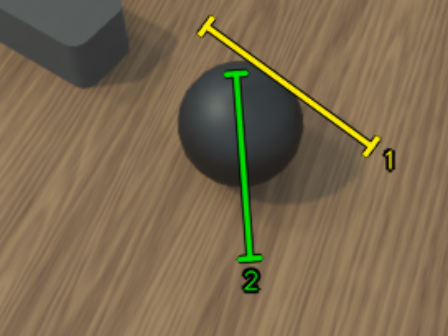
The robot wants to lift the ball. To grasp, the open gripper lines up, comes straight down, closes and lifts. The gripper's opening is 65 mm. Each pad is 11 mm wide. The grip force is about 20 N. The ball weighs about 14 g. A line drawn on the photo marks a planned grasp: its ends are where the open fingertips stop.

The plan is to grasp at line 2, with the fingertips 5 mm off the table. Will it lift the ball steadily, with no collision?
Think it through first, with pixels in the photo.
Open fingertips: [236, 73] and [250, 258]
Way in: clear.
The fingers overlap it by 31 mm from their tips.
Width at the pads: 35 mm
Once gripped, the pads press on it head-on.
Weight: about 14 g
Center of mass: [240, 123], 0 mm horizontally from the middle of where it's gripped
The pads can hold that.
Answer: Yes.
